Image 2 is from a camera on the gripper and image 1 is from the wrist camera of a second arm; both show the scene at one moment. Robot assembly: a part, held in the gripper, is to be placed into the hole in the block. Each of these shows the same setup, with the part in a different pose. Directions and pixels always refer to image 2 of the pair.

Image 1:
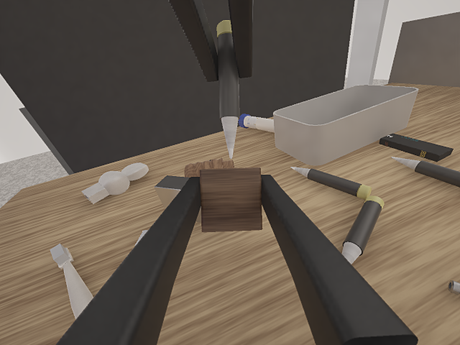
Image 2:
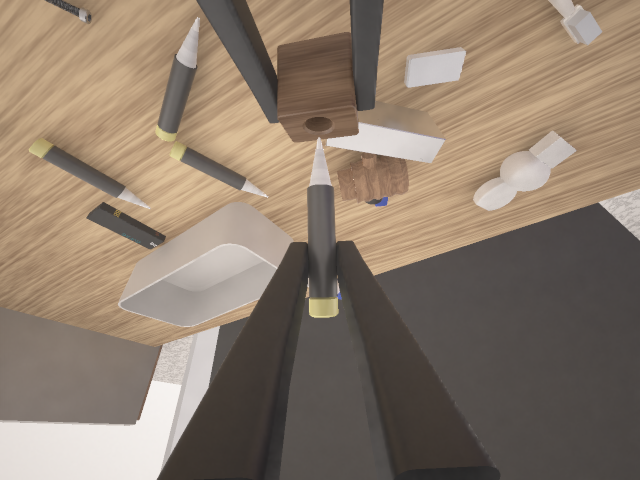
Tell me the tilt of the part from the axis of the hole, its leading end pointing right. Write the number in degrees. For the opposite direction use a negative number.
0

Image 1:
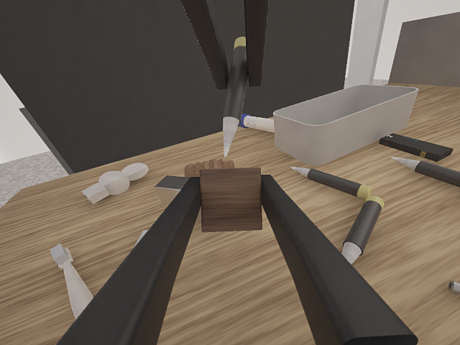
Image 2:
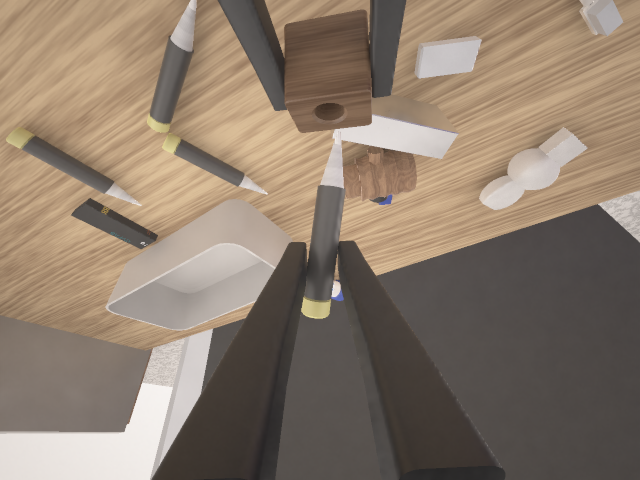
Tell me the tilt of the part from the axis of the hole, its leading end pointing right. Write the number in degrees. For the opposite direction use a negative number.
10
